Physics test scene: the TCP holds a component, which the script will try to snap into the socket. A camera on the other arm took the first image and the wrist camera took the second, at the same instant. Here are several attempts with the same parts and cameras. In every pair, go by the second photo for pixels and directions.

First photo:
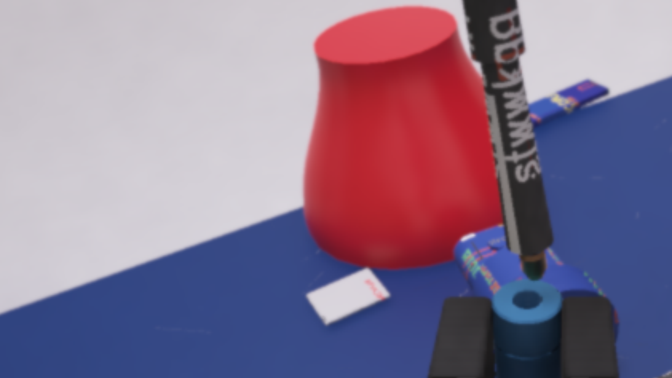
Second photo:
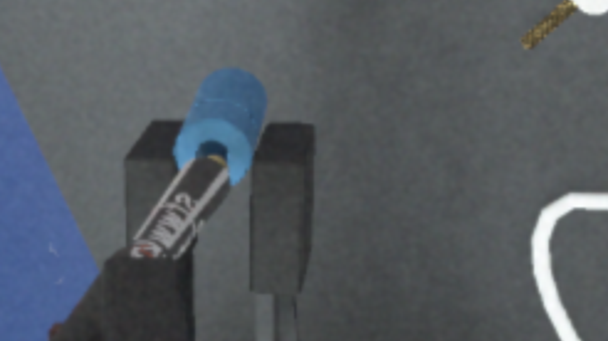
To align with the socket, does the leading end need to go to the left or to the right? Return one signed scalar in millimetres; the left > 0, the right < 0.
1.3
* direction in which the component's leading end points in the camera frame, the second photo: [0.37, -0.40, 0.84]
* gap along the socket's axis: 4.6 mm

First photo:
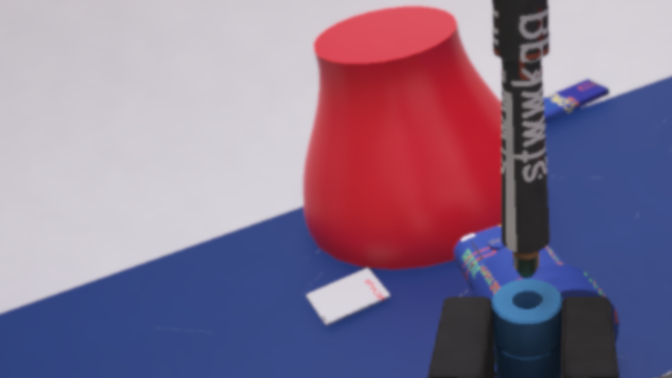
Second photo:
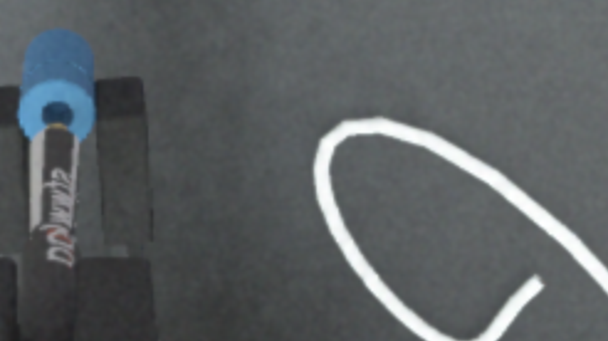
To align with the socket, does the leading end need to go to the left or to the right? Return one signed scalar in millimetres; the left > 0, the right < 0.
0.0
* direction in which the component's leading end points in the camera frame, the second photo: [0.01, -0.49, 0.87]
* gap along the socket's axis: 5.7 mm

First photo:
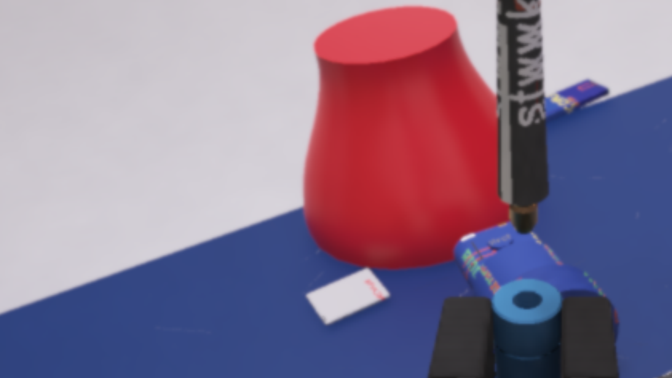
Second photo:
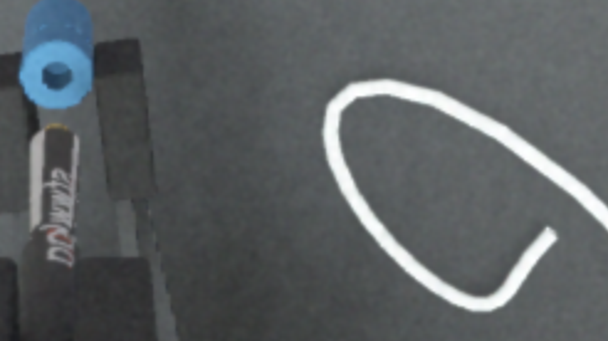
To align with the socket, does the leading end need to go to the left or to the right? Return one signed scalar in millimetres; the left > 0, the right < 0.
0.3
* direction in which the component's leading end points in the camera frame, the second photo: [0.01, -0.49, 0.87]
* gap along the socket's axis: 16.4 mm

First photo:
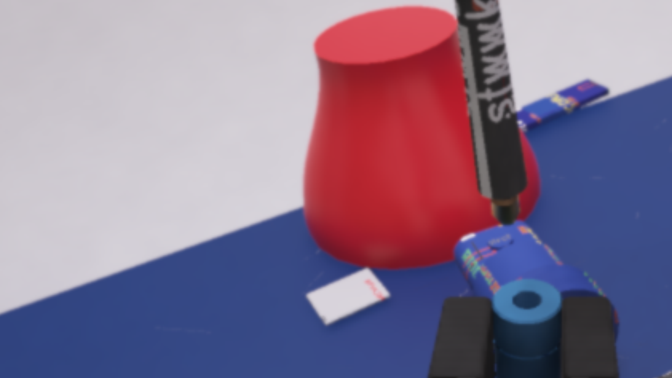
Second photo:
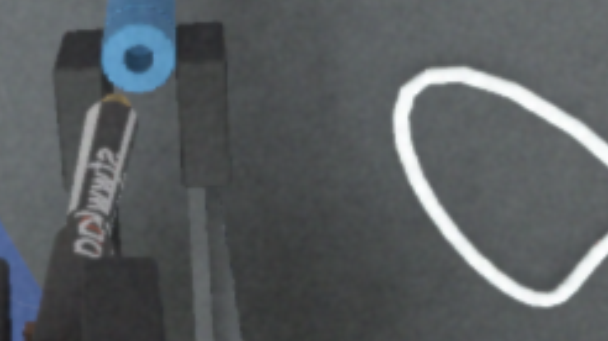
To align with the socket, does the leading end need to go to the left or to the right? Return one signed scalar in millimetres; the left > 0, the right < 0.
-3.0
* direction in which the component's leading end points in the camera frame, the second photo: [0.15, -0.56, 0.81]
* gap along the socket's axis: 16.2 mm

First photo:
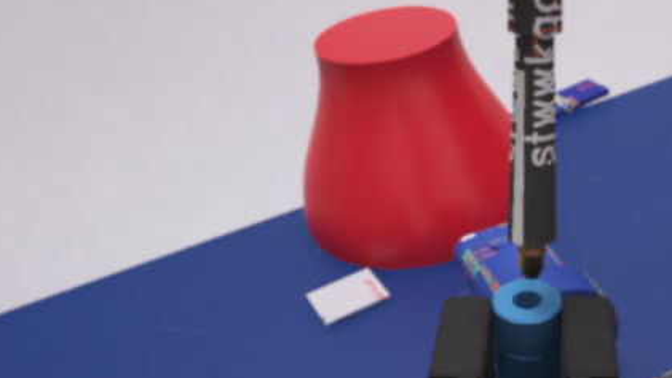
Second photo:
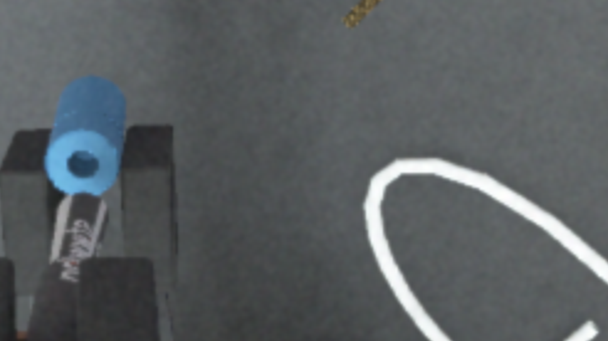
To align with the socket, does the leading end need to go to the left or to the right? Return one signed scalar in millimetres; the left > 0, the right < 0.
1.6
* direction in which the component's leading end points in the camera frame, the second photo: [0.08, -0.30, 0.95]
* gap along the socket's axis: 7.6 mm
